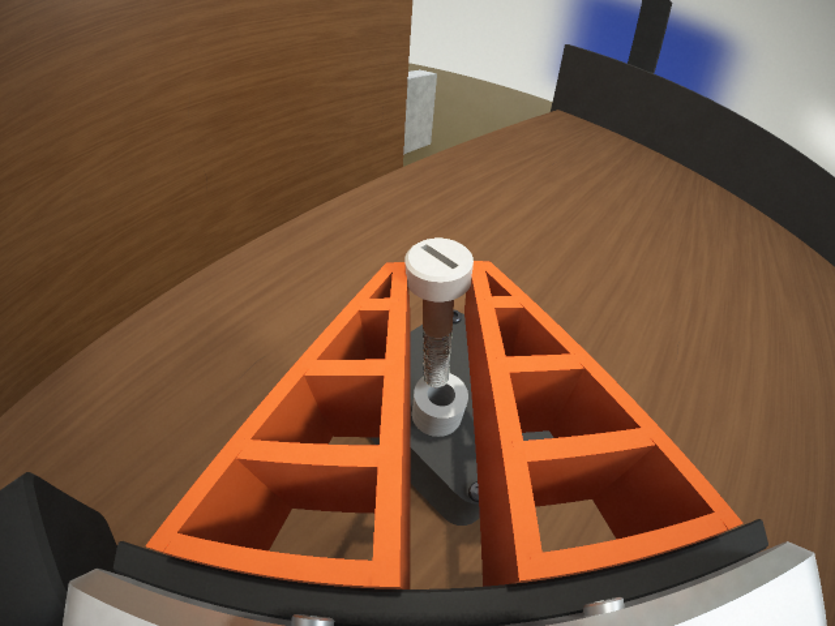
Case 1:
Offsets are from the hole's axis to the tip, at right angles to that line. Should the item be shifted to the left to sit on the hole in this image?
No
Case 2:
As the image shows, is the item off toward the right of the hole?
No
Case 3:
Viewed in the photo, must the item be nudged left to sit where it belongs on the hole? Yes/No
No
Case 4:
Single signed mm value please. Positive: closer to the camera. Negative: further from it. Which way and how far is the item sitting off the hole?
-2.7
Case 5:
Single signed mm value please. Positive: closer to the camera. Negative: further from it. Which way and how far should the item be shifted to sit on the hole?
2.7
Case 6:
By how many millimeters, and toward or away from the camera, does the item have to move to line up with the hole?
2.7 mm toward the camera.
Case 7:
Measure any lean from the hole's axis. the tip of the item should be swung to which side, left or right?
left
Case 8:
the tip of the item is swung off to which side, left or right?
right
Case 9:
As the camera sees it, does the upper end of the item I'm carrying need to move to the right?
Yes
